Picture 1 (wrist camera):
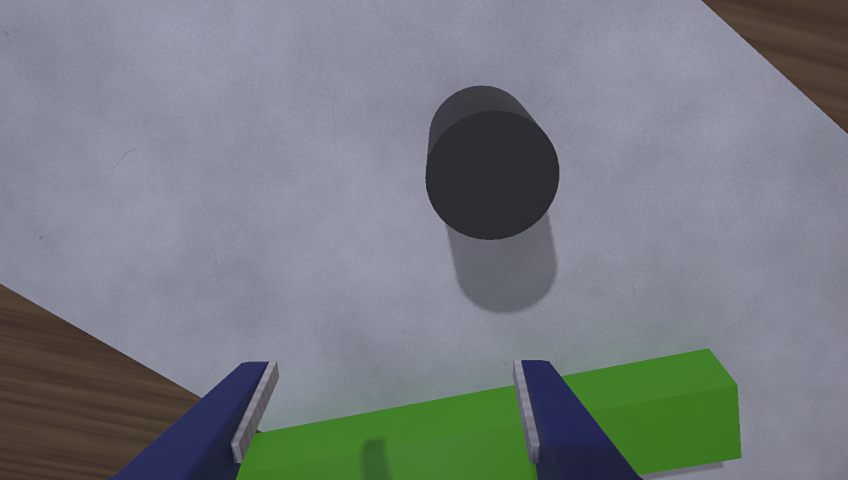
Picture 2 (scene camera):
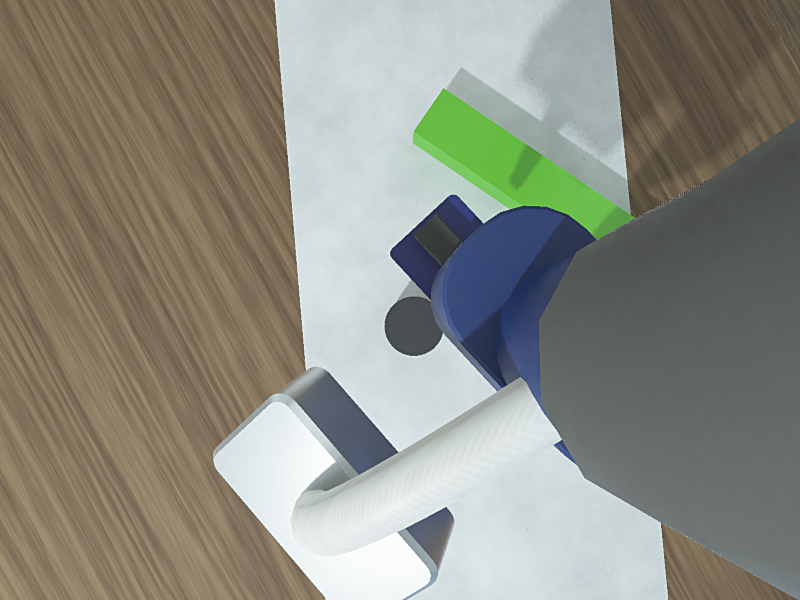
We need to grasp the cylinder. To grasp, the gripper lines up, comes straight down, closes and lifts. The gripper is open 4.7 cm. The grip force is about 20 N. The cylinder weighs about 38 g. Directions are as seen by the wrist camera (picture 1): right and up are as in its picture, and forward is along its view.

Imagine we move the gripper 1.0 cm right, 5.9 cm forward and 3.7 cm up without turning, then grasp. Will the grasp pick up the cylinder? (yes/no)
no
